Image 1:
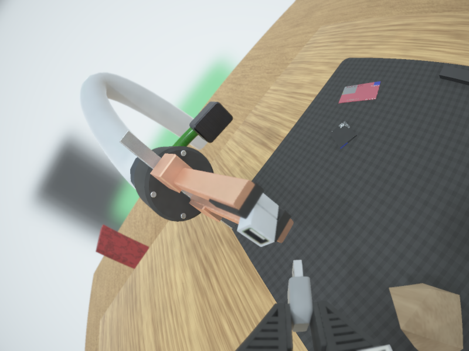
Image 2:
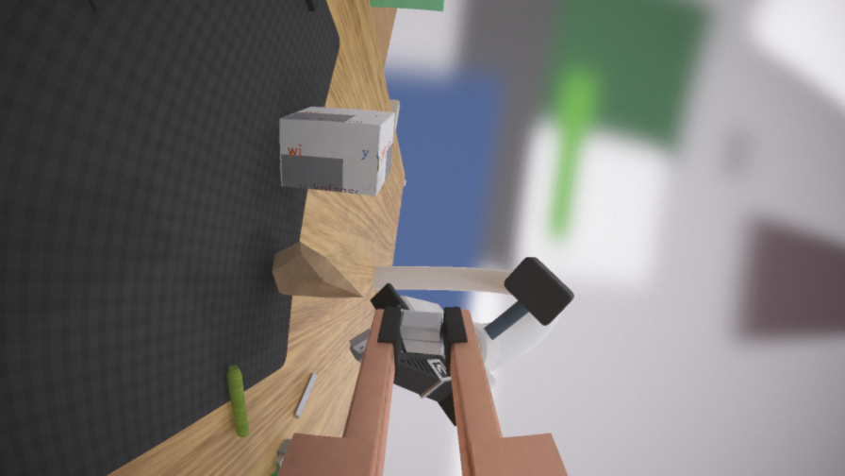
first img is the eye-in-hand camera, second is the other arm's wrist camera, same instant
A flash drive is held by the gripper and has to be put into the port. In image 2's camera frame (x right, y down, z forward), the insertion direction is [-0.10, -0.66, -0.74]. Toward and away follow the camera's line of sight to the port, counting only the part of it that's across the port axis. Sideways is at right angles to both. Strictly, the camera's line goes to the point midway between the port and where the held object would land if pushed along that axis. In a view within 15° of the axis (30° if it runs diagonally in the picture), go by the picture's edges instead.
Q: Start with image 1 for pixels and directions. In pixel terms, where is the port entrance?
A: (255, 236)

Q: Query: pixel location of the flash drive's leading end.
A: (296, 266)

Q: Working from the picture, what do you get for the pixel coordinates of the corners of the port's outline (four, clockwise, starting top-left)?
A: (242, 231), (250, 227), (268, 240), (261, 244)

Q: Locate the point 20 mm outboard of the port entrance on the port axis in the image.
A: (248, 274)

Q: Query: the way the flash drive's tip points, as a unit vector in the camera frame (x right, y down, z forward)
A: [0.08, -0.58, 0.81]

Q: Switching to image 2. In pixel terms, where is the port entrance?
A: (425, 344)

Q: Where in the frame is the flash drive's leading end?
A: (361, 337)

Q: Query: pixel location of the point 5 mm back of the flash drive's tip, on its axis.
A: (363, 340)

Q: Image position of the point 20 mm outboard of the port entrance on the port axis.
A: (429, 360)

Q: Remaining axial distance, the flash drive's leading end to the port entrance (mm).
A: 2 mm

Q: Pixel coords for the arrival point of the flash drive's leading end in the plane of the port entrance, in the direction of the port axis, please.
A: (360, 336)

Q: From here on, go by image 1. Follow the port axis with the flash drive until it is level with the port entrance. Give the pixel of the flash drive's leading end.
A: (296, 263)

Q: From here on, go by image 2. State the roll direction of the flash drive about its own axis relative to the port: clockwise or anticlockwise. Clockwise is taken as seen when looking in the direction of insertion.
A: Clockwise

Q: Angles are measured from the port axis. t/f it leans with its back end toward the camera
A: false

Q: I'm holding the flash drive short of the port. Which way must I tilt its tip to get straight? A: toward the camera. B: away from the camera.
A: B

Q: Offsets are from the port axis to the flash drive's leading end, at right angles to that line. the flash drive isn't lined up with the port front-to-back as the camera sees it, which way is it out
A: back, away from the camera

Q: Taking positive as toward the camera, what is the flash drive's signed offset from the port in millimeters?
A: -16 mm

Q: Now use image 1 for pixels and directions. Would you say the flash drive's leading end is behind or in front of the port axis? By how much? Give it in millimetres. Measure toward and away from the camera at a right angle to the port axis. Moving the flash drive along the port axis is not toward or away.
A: Behind, 23 mm

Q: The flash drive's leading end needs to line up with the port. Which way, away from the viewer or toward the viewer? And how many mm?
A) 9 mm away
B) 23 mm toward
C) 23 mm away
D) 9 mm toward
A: B

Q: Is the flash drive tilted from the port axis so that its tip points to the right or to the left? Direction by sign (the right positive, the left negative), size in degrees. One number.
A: -7

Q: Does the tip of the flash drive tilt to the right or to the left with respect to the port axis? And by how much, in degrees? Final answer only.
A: Left, 7°
